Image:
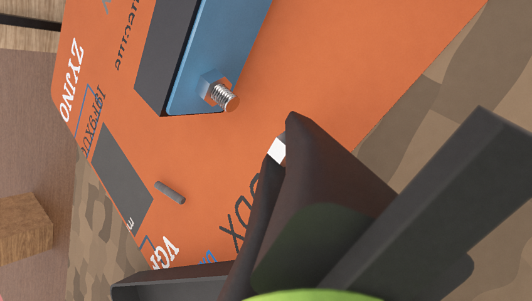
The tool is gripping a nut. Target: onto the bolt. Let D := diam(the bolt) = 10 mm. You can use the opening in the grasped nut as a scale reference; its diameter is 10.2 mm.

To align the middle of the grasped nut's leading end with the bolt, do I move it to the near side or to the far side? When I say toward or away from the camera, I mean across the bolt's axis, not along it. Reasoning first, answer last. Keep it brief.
Leading end at [280, 142], bolt at [232, 104]
Gap along the axis ≈ 31.6 mm
Pushed straight on, it lands at [238, 104]
Its miss has a component of 4.3 px to the far side
Scale that way ≈ 1.1 px/mm
Offset = 4.3 / 1.1 = 3.9 mm
Answer: near side
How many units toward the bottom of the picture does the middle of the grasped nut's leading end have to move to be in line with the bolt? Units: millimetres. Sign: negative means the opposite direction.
+2.1
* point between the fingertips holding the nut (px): [286, 141]
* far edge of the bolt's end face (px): [236, 108]
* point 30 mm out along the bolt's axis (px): [272, 141]
